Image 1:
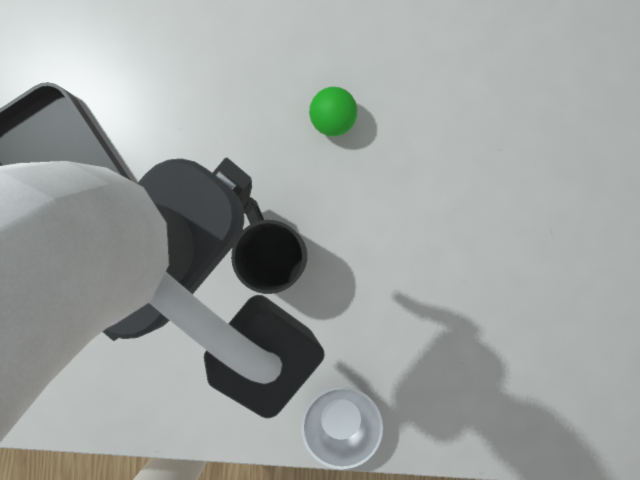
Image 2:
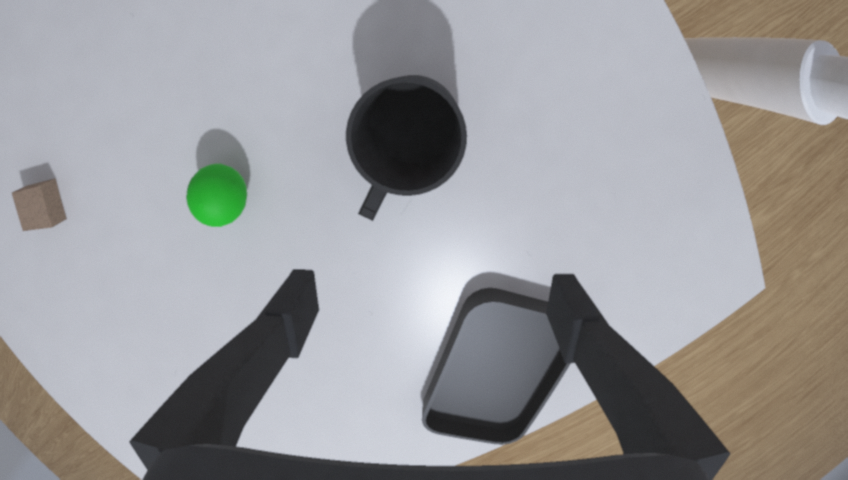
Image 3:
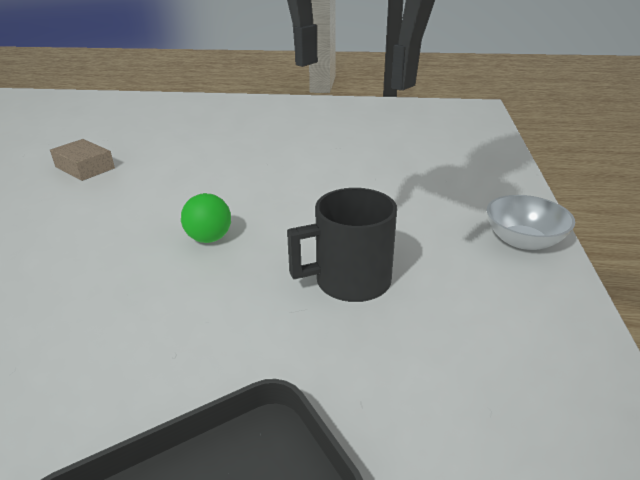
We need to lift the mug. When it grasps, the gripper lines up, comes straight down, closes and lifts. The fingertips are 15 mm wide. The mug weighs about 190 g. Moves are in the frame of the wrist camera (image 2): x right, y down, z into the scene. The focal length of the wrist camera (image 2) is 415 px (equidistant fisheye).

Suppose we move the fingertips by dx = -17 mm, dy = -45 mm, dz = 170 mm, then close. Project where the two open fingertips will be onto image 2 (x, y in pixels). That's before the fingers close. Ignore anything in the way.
(352, 204) and (460, 205)

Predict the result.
It's held firmly, and lifts cleanly.
